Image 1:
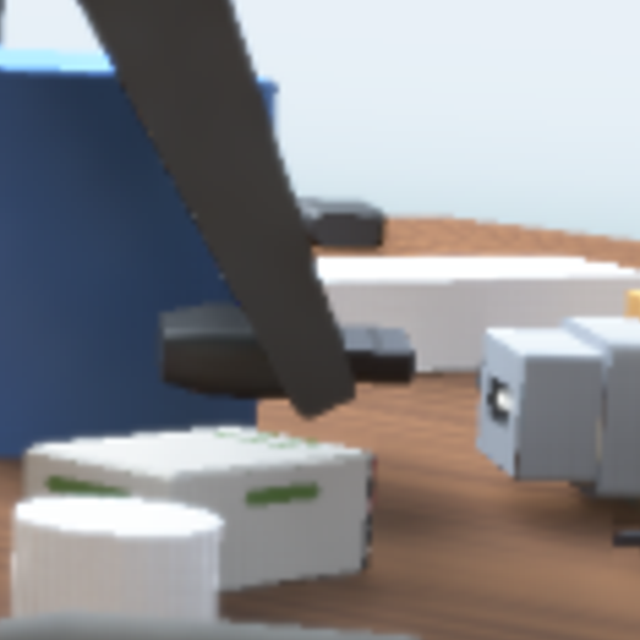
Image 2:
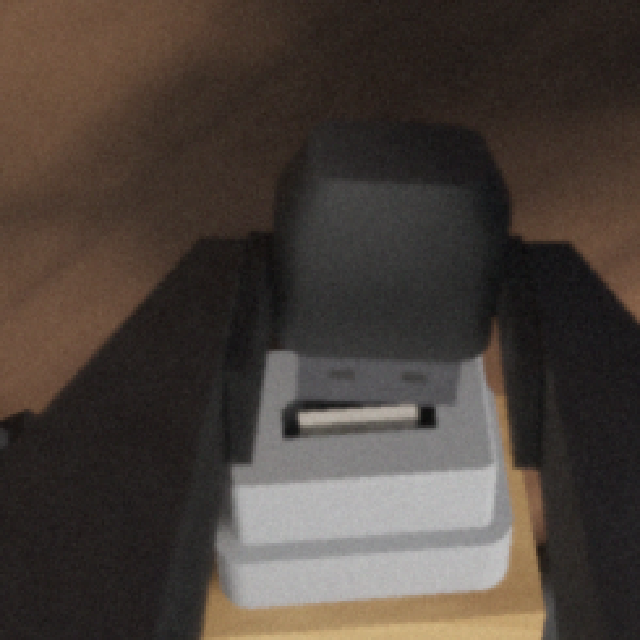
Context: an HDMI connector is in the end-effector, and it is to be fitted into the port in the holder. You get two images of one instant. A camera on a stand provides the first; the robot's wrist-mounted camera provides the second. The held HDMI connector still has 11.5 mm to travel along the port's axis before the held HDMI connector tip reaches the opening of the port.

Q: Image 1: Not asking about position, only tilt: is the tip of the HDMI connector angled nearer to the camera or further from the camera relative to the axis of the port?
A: Nearer

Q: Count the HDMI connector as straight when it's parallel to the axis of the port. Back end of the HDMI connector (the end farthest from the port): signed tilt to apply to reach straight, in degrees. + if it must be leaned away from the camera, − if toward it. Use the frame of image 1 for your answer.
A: -3°

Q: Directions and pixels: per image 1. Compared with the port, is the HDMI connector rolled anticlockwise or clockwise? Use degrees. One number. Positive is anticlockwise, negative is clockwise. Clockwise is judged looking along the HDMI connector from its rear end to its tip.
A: -6

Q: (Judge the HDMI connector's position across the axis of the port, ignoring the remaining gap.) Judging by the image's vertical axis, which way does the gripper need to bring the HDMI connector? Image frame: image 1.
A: Down

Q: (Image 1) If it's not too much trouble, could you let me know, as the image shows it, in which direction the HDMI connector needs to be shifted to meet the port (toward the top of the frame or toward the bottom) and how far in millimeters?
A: Toward the bottom of the frame, 4.9 mm
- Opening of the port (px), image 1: (499, 402)
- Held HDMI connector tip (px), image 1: (408, 358)
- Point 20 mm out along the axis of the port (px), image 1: (339, 395)
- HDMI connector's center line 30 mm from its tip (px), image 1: (165, 347)
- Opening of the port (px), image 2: (358, 410)
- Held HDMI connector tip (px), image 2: (375, 383)
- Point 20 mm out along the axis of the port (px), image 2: (357, 282)
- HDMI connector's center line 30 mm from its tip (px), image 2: (397, 157)
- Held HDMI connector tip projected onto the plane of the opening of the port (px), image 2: (375, 452)
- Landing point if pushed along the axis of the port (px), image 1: (500, 362)

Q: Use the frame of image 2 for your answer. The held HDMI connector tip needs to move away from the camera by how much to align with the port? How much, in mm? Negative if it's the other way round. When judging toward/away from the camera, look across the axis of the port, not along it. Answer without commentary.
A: +4.6

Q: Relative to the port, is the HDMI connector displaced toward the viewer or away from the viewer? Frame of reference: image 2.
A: Toward the viewer
